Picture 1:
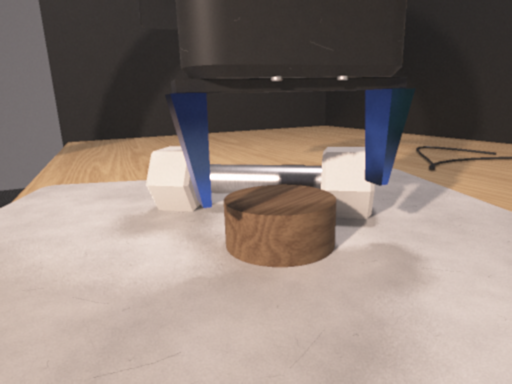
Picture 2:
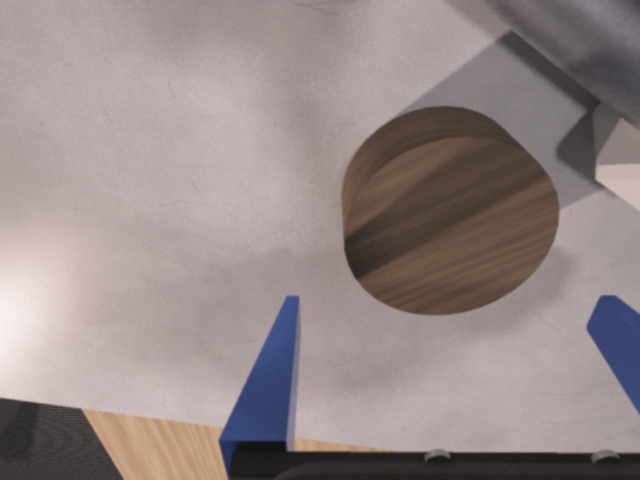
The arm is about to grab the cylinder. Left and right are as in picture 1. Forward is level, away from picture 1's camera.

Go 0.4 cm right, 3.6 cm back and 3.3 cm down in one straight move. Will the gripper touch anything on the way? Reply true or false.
false
